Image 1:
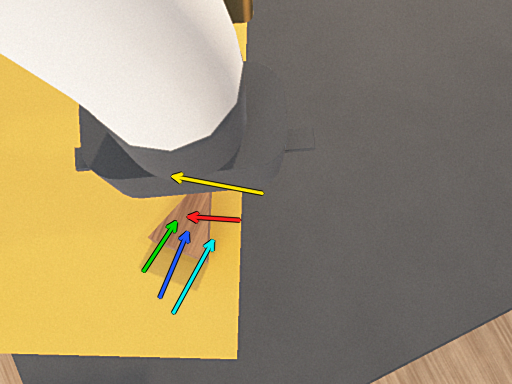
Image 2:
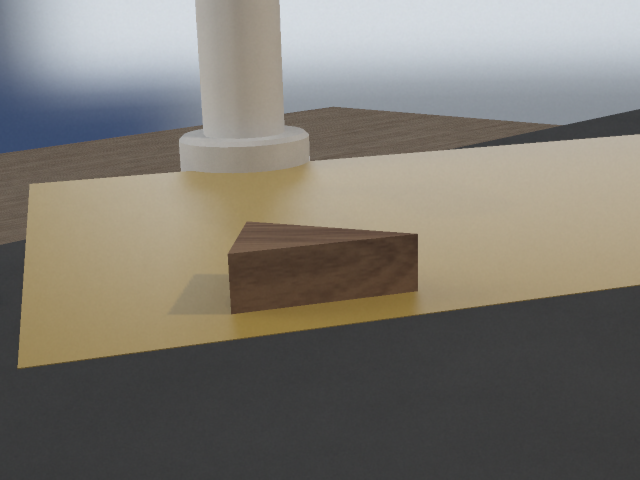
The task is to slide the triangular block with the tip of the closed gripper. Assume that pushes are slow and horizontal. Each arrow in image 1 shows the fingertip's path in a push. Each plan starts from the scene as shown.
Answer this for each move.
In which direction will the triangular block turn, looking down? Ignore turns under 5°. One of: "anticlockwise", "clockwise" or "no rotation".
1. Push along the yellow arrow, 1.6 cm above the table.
anticlockwise
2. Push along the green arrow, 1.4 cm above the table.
clockwise
